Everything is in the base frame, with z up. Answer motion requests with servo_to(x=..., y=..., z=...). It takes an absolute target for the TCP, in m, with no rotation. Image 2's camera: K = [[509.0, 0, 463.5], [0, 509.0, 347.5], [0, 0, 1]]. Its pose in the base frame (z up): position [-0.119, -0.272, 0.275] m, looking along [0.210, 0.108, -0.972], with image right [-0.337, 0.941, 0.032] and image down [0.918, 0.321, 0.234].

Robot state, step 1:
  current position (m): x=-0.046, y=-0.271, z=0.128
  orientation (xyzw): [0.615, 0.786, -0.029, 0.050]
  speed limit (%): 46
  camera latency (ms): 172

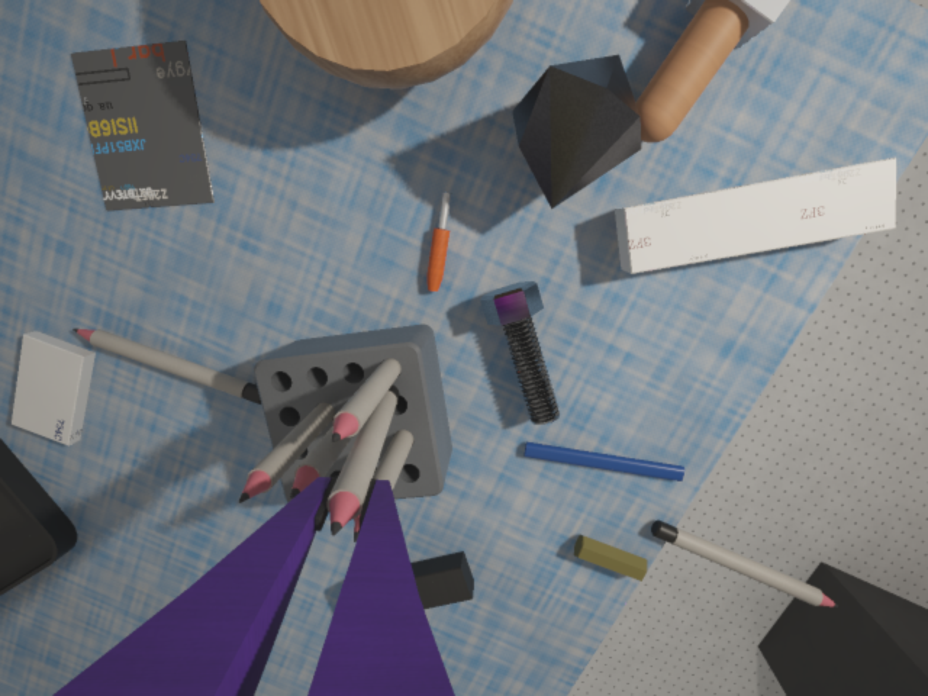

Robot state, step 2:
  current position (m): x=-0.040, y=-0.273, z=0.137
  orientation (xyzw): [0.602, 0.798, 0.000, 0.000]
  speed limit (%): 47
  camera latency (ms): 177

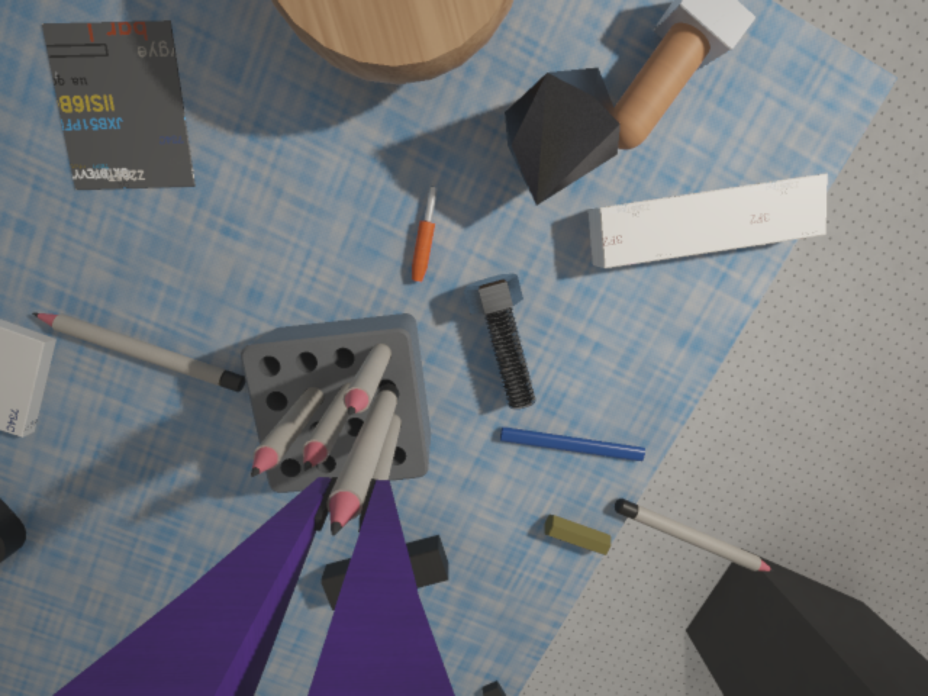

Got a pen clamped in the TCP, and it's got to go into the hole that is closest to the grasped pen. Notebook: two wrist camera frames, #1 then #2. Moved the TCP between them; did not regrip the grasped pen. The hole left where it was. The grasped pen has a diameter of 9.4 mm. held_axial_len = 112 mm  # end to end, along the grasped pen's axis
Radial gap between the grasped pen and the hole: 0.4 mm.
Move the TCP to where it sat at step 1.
servo_to(x=-0.046, y=-0.271, z=0.128)
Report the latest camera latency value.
177 ms
